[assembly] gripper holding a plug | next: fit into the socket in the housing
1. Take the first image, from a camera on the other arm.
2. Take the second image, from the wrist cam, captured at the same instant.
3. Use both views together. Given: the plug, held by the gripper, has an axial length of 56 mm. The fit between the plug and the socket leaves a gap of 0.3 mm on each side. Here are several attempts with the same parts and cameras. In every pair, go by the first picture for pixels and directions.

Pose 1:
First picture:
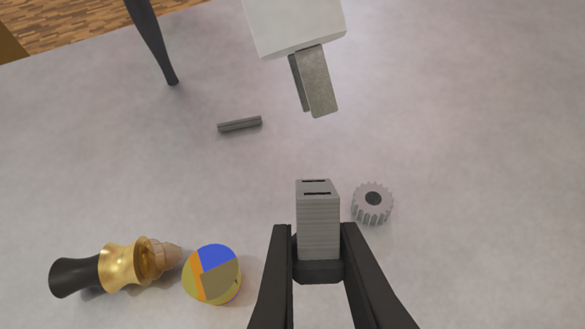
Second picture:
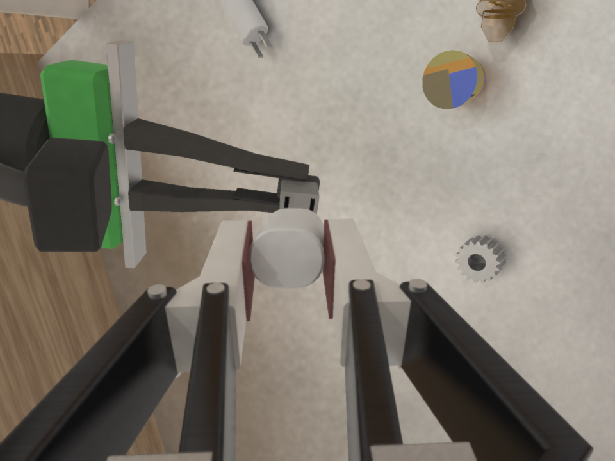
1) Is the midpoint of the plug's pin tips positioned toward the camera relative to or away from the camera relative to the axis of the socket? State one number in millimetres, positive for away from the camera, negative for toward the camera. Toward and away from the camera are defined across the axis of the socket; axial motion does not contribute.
-1.7
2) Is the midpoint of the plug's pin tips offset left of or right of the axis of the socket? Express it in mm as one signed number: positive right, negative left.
1.3
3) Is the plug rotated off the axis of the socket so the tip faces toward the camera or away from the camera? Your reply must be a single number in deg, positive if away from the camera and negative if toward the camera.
8
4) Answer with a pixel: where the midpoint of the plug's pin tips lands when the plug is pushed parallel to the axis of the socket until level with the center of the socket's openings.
(320, 188)
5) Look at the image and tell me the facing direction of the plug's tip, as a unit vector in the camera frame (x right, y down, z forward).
[0.28, 0.91, 0.30]

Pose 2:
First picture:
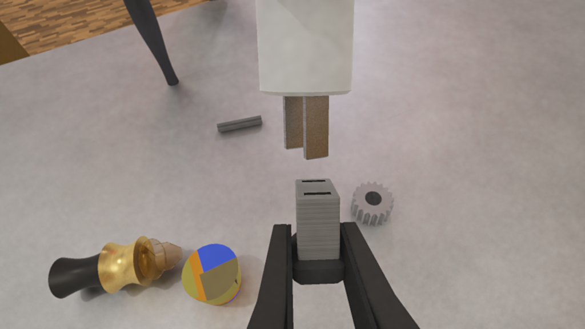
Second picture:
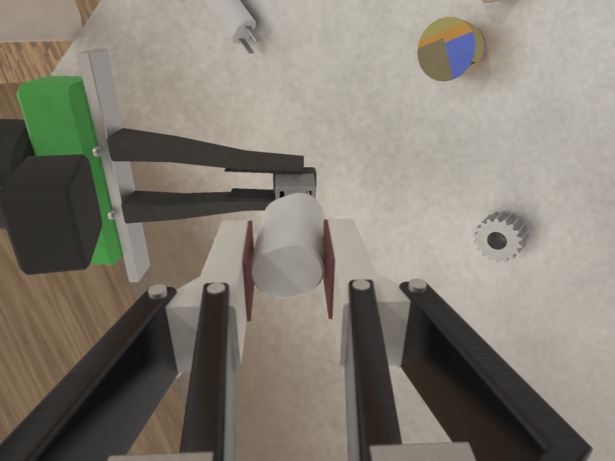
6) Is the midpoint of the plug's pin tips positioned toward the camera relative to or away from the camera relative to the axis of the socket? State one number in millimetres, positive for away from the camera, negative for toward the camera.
-0.2
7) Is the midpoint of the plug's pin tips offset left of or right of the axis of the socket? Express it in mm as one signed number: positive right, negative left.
-2.7
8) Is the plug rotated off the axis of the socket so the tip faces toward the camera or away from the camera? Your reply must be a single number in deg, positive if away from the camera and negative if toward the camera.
5
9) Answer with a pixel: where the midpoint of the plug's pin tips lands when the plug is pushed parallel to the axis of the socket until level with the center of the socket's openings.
(305, 187)
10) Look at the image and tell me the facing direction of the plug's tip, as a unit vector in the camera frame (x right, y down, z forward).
[0.01, 0.96, 0.27]

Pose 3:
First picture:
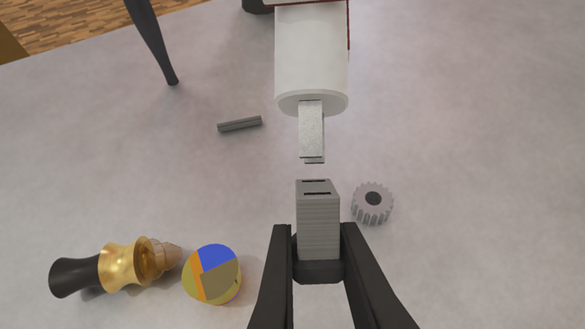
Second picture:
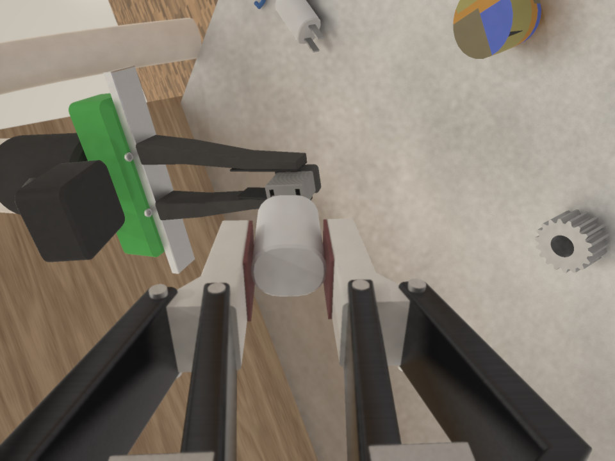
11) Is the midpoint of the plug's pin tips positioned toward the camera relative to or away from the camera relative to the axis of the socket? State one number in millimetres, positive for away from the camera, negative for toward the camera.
3.4
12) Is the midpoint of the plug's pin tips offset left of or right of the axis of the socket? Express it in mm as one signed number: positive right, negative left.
-0.7
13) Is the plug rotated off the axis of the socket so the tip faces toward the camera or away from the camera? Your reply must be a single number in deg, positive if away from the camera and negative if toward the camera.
-18
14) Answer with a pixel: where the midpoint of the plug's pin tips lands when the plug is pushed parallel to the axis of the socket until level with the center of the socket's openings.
(313, 183)
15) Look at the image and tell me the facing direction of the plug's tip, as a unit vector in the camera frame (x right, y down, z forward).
[0.00, 0.99, -0.12]
